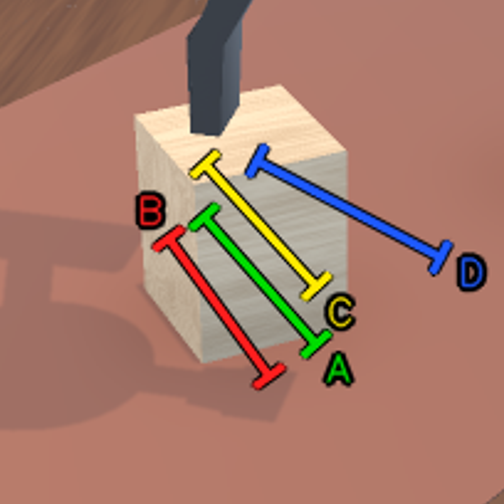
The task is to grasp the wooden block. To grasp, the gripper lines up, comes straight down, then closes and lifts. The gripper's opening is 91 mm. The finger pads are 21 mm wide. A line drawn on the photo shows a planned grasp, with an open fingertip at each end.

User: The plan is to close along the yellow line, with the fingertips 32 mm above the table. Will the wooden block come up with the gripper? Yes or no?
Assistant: Yes
